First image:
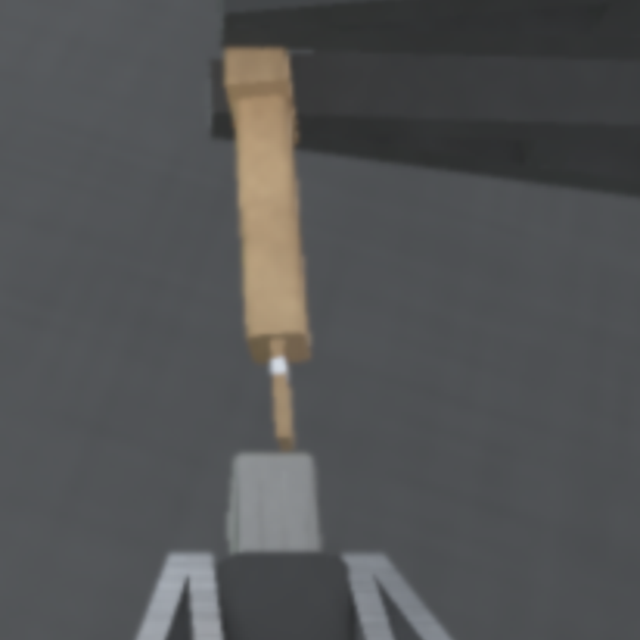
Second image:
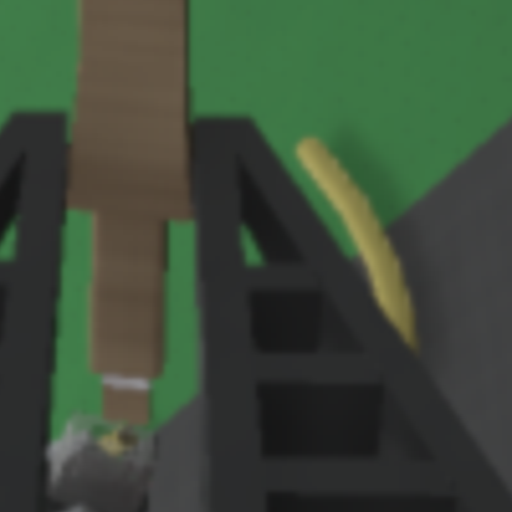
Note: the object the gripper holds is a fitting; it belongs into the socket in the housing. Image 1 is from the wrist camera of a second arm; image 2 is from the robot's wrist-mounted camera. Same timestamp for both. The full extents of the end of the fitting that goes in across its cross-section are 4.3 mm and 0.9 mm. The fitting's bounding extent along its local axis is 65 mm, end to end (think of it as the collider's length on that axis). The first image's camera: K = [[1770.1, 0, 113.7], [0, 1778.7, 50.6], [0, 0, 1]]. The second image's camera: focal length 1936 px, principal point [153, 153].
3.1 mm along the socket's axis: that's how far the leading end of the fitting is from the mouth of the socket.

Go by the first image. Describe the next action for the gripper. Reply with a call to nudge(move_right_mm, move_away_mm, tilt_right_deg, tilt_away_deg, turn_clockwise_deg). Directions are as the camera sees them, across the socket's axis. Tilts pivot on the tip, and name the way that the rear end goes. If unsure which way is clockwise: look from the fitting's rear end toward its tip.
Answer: nudge(-1.2, -0.1, 0, 17, -9)
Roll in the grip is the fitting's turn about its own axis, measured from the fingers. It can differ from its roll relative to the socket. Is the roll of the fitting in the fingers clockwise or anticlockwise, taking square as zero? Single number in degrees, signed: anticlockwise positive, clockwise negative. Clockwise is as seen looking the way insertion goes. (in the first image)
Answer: -9
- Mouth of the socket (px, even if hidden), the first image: [269, 486]
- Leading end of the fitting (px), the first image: [285, 444]
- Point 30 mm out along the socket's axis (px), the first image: [245, 137]
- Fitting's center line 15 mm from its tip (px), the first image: [271, 230]
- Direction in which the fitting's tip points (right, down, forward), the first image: [0.02, 0.89, -0.45]
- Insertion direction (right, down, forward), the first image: [0.00, 0.72, -0.69]
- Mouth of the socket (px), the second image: [116, 436]
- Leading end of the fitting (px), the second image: [126, 420]
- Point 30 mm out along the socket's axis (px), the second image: [224, 182]
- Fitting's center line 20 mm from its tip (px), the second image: [130, 239]
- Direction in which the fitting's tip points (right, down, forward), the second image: [-0.02, 0.86, 0.50]
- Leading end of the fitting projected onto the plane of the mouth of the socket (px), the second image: [115, 445]
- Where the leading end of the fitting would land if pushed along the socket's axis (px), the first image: [288, 486]
